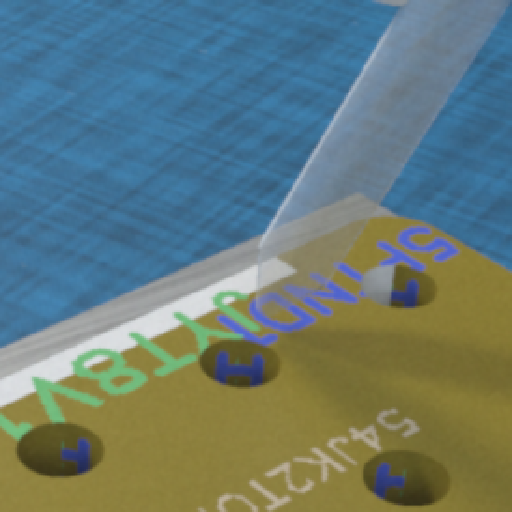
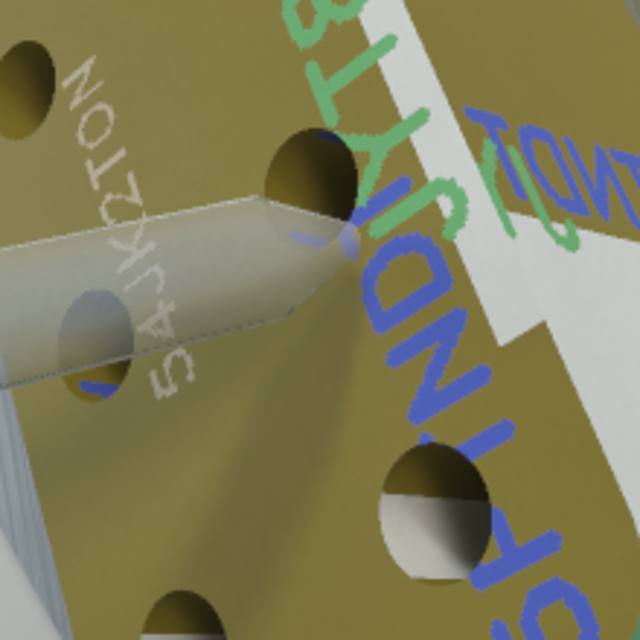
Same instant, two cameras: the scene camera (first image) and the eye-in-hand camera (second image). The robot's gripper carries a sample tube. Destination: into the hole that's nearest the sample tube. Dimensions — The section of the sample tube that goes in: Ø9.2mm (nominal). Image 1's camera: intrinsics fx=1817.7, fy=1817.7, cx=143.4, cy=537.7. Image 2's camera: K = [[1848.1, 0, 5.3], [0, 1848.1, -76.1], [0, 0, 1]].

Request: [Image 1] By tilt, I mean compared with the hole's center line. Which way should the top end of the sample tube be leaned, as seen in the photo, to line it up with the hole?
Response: Left
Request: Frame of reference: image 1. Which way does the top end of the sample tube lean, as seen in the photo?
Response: Right
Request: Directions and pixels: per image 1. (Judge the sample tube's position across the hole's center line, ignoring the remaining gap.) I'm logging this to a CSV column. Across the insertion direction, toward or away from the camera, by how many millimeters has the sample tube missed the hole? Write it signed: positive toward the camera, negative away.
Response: -7.6
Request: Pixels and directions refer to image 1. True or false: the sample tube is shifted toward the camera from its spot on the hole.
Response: False
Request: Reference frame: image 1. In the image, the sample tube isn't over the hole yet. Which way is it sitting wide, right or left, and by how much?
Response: Right, 2.3 mm
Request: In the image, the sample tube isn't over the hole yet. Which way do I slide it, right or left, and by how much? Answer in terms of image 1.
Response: Left, 2.3 mm
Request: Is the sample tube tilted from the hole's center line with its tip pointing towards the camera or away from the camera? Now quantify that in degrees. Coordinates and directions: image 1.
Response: away, 8°
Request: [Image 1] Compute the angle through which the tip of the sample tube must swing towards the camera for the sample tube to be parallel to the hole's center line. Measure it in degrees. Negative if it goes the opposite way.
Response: 8
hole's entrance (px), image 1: (240, 362)
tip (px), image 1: (264, 309)
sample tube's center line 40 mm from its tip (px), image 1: (425, 51)
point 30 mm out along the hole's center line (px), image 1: (260, 134)
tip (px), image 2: (351, 238)
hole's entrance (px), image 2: (310, 188)
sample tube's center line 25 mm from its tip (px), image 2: (68, 303)
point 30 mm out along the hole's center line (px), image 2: (29, 124)
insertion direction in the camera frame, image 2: [0.76, 0.24, 0.61]
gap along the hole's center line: 2.7 mm
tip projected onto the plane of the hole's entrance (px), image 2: (373, 243)
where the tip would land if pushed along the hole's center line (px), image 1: (262, 328)
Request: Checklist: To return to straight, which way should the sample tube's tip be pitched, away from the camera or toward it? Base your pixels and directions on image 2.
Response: The tip should be pitched 10° away from the camera.
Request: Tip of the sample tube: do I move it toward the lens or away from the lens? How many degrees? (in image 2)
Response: Away from the lens, 10°
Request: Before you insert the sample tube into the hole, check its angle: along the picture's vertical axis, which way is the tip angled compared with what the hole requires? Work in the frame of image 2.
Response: Up
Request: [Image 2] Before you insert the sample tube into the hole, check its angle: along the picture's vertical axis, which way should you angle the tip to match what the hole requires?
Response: Down
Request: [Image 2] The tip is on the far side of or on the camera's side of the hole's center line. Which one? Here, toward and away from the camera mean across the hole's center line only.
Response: camera's side
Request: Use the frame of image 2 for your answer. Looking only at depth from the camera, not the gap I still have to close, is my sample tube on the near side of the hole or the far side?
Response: It's on the near side.
